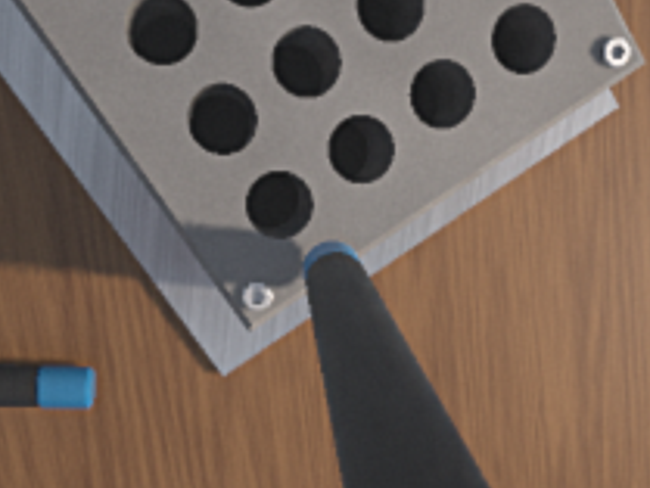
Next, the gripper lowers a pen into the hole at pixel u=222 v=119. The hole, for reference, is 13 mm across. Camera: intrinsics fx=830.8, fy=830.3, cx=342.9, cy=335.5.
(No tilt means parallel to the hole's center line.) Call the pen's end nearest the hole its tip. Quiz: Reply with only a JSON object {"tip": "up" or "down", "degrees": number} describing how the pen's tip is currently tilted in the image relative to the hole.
{"tip": "up", "degrees": 4}
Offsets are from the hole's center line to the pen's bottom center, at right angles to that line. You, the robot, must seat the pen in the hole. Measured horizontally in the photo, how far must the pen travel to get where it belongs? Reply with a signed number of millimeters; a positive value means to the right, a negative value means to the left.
-19 mm
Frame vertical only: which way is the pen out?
Toward the bottom
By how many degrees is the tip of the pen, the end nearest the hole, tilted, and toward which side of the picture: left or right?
4° to the right
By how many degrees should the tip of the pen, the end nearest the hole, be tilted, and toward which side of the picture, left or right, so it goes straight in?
4° to the left
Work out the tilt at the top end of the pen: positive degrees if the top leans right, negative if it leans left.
-4°
